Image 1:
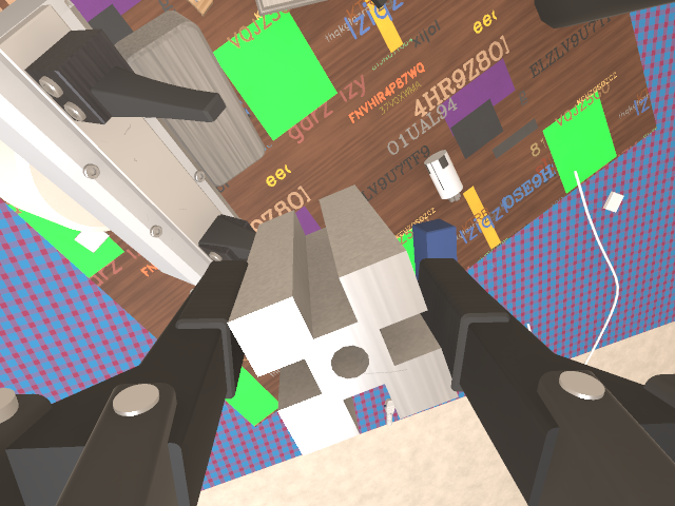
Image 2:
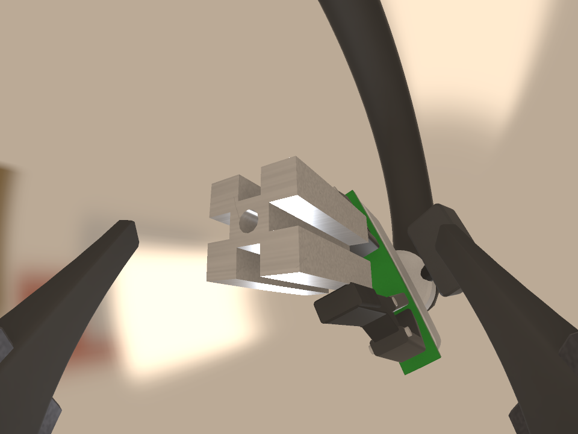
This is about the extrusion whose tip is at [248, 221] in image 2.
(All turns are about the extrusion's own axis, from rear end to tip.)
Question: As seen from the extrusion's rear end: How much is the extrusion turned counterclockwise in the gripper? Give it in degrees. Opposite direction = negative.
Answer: 23
